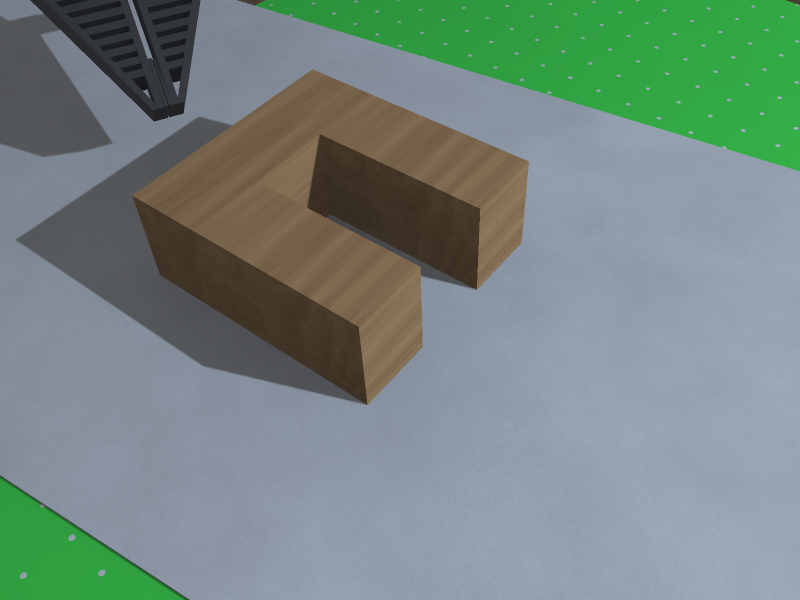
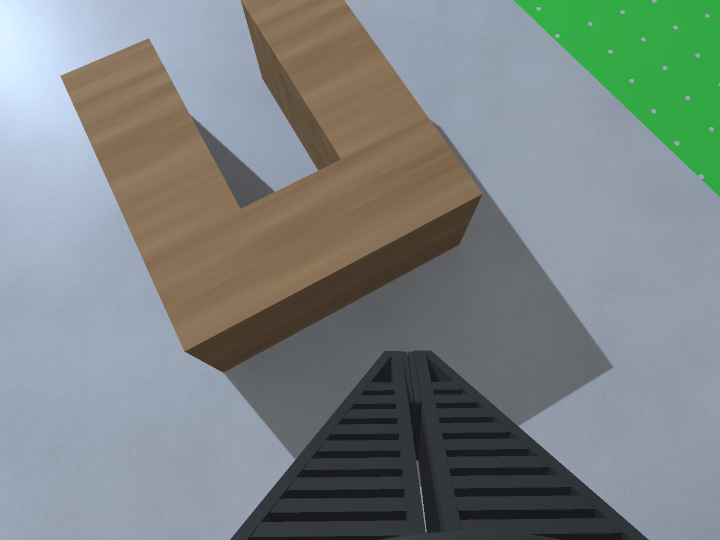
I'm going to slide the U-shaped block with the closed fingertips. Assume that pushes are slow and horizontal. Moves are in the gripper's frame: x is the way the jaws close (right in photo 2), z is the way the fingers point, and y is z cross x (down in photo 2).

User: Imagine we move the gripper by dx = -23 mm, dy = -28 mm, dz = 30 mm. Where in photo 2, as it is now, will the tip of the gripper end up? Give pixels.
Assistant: (309, 220)

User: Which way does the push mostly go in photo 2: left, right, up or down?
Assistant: up

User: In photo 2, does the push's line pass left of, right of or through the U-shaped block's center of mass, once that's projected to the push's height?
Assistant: Through it

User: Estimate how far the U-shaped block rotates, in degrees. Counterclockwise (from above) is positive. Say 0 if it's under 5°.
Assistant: 0

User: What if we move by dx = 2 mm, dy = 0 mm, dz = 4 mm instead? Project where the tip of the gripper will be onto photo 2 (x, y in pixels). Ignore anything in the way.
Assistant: (412, 367)

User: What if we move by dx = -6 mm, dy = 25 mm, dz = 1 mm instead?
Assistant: (382, 454)

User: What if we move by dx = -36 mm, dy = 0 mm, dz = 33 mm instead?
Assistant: (274, 306)

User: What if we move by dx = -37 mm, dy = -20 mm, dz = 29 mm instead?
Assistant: (258, 251)

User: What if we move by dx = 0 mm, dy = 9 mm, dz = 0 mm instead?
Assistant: (405, 410)

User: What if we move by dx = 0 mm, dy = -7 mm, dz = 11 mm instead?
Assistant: (403, 329)
